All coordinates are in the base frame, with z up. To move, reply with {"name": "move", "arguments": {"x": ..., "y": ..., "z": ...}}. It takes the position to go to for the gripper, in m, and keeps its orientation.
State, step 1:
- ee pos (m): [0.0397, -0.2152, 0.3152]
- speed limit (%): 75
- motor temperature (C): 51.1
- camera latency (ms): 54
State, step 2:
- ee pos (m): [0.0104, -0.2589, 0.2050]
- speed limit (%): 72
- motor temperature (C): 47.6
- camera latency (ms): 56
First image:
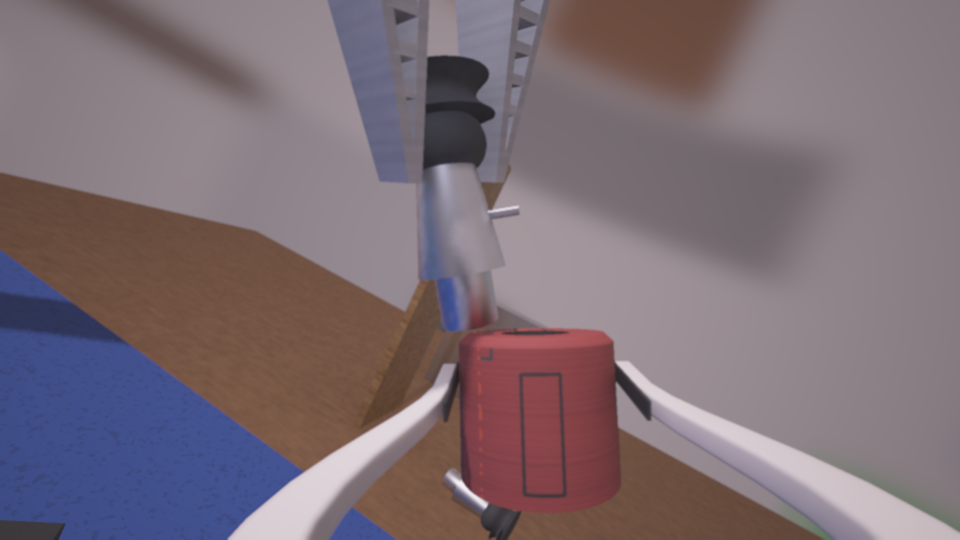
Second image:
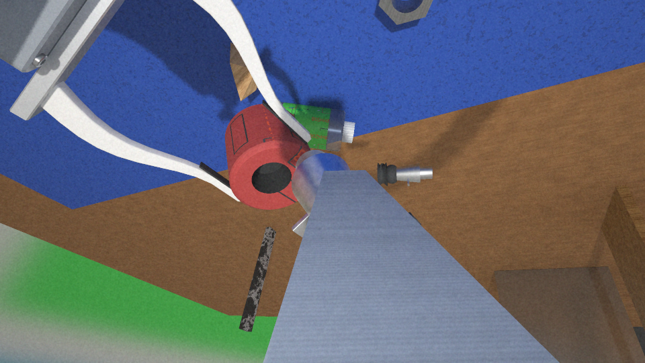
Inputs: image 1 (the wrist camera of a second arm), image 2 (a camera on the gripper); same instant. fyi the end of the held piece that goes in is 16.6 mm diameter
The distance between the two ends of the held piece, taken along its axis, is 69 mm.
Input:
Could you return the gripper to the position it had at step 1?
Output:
{"name": "move", "arguments": {"x": 0.0397, "y": -0.2152, "z": 0.3152}}
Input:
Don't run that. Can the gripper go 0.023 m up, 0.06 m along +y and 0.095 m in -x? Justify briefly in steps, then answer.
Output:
Now at [0.0104, -0.2589, 0.2050]
Move by [-0.0950, 0.0600, 0.0230]
x: 0.0104 - 0.0950 = -0.0846
y: -0.2589 + 0.0600 = -0.1989
z: 0.2050 + 0.0230 = 0.2280
Answer: {"name": "move", "arguments": {"x": -0.0846, "y": -0.1989, "z": 0.2280}}
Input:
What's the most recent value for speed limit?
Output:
72%
